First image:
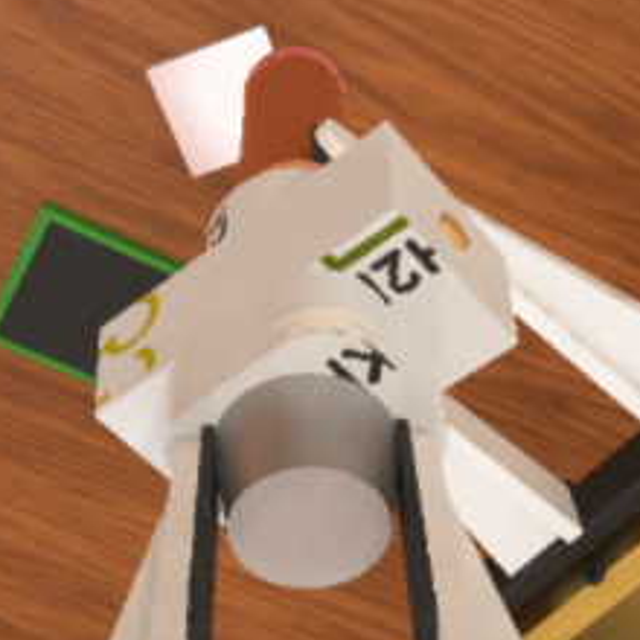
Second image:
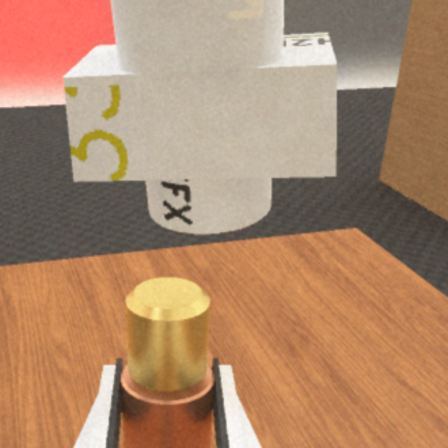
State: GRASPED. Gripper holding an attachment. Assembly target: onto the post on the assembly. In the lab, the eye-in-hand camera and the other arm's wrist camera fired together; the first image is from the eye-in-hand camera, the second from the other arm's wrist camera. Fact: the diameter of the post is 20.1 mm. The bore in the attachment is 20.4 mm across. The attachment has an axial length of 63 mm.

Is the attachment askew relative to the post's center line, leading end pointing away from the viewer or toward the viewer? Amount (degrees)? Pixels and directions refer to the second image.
5° away
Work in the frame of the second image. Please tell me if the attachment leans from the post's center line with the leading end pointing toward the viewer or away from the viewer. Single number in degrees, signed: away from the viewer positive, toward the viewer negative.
5
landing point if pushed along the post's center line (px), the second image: (206, 274)
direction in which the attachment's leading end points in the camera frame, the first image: [-0.02, -0.57, 0.82]
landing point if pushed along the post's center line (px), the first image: (296, 202)
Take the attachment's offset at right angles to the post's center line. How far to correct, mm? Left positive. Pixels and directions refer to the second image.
9.4 mm
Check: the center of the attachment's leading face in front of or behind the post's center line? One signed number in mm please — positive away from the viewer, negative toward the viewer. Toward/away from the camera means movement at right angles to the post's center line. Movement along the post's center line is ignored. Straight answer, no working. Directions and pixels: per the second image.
10.0
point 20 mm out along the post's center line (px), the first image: (301, 330)
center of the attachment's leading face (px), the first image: (297, 247)
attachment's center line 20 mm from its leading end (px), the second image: (205, 122)
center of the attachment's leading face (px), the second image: (209, 206)
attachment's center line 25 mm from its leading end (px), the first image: (301, 340)
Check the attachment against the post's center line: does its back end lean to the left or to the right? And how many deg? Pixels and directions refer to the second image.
5° left
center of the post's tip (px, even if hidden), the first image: (300, 275)
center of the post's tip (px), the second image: (167, 292)
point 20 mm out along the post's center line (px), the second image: (168, 212)
